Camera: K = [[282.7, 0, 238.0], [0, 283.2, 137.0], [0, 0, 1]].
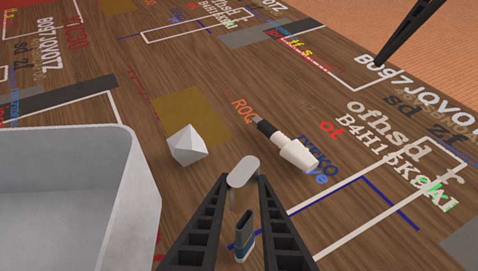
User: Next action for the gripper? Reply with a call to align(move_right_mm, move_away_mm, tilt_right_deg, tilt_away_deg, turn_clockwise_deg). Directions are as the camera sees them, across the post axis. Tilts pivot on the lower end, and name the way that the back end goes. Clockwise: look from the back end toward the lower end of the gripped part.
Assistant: align(0.0, 0.0, 0, 0, 0)
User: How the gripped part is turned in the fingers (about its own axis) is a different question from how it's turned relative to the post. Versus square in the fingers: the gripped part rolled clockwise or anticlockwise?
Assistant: clockwise
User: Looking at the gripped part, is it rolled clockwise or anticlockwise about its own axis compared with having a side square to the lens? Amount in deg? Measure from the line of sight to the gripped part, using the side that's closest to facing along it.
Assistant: clockwise, 34 degrees
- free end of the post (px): (244, 219)
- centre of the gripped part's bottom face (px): (243, 198)
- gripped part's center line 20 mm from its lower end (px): (243, 176)
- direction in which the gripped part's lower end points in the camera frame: [0.02, 0.69, 0.72]
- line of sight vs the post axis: 28 degrees
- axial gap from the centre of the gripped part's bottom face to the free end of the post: 24 mm
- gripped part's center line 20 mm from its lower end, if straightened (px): (243, 175)
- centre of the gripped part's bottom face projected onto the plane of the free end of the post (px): (244, 219)
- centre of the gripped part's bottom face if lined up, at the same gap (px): (243, 198)
